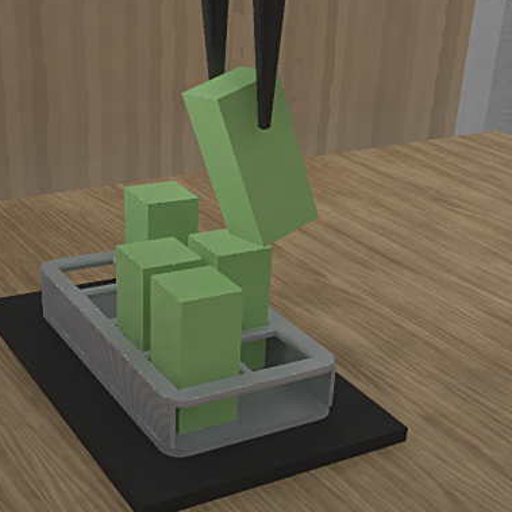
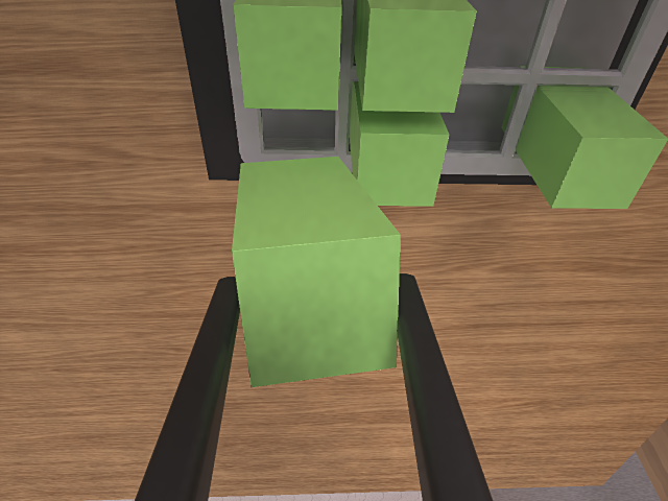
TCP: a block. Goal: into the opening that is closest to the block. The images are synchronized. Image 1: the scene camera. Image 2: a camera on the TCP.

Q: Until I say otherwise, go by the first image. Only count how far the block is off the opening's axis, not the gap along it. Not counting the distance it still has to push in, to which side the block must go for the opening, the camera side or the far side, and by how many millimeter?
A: To the camera side, 1.2 mm.
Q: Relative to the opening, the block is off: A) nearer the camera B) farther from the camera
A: B
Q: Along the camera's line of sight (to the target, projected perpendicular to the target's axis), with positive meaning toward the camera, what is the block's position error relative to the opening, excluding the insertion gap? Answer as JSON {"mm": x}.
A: {"mm": -1.2}
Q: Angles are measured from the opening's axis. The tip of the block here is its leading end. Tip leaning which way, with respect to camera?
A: Away from the camera.
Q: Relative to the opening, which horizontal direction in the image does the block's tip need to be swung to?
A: Left
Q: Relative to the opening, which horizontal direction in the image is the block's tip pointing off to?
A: Right
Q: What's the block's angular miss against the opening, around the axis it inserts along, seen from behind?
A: 2 degrees counterclockwise
